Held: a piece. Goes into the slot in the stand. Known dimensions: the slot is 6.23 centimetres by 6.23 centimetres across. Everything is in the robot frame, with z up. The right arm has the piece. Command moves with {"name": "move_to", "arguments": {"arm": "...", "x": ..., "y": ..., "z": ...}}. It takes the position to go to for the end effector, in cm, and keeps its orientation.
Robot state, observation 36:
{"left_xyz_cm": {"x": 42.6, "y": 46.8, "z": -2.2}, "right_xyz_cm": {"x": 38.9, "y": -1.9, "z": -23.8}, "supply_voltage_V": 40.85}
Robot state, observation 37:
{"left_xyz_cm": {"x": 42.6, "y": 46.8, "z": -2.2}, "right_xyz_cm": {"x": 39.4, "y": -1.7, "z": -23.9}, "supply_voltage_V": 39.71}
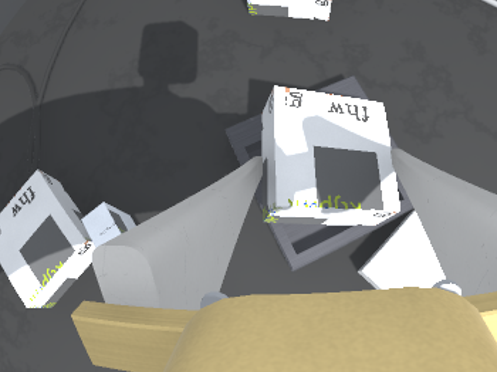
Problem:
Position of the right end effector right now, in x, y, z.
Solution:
{"x": 39.4, "y": -1.7, "z": -23.9}

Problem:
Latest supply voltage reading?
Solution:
39.71 V

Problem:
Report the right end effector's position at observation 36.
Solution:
{"x": 38.9, "y": -1.9, "z": -23.8}

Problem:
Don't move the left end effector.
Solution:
{"name": "move_to", "arguments": {"arm": "left", "x": 42.6, "y": 46.8, "z": -2.2}}
